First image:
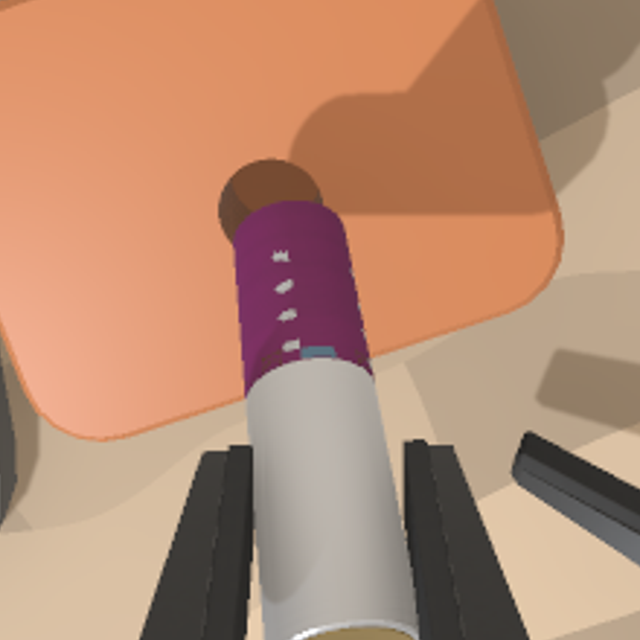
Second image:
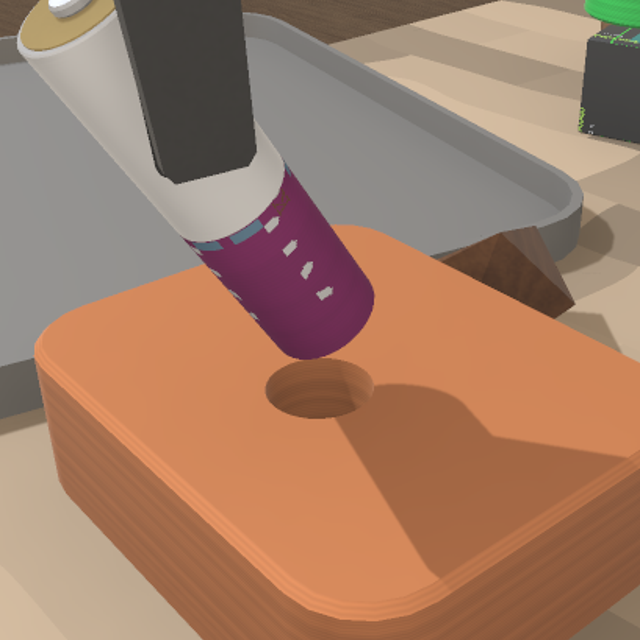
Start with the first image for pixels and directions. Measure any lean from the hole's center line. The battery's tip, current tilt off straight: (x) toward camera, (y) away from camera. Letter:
x
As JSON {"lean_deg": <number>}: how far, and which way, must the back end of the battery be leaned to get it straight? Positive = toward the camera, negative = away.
{"lean_deg": 30}
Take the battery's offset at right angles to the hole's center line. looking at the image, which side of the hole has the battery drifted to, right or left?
right
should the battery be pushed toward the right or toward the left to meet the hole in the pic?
toward the left
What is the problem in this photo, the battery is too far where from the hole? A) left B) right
B
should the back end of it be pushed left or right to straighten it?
left
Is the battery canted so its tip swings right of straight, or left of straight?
Left
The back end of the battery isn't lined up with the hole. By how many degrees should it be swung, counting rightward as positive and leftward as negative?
-10°
